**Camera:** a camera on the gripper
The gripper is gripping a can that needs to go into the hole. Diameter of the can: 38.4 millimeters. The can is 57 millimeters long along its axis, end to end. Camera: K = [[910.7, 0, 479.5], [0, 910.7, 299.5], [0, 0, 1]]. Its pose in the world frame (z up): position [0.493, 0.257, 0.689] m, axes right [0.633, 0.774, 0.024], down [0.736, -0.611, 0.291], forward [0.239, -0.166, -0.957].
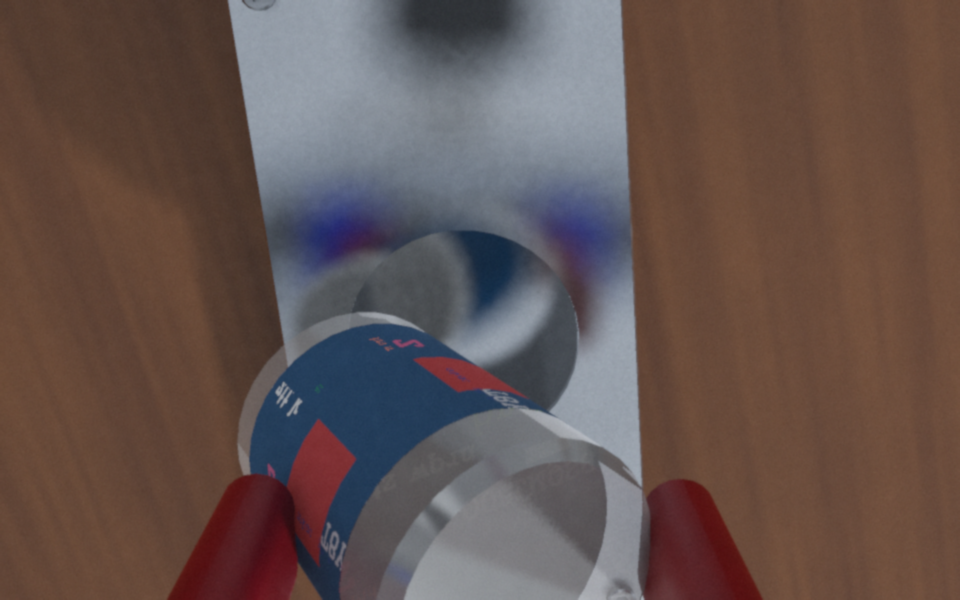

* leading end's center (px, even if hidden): [349, 419]
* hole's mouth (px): [463, 343]
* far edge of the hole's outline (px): [447, 447]
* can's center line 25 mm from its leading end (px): [413, 483]
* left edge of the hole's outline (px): [348, 327]
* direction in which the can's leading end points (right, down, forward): [-0.49, -0.26, 0.83]
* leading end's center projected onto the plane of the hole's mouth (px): [358, 386]
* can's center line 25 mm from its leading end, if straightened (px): [328, 493]
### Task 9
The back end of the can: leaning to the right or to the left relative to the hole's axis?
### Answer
right
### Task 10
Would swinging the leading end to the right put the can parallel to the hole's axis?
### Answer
yes
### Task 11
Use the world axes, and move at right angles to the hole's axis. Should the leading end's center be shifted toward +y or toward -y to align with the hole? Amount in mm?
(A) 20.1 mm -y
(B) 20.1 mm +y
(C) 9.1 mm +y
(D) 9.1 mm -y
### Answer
B
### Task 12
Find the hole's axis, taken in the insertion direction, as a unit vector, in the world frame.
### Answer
[0.00, 0.00, -1.00]
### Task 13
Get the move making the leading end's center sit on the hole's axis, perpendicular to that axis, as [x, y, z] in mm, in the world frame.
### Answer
[5.8, 20.1, 0.0]
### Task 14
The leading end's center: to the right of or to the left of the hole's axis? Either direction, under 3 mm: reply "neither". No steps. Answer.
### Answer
left
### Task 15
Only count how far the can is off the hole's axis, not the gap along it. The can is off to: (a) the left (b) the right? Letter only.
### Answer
a
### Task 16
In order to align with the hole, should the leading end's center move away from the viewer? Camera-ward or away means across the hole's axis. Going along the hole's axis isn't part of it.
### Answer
no
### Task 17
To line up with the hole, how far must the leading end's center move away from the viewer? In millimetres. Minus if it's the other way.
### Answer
-11.0
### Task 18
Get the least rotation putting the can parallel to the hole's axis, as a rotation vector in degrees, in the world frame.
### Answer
[22, -18, 0]
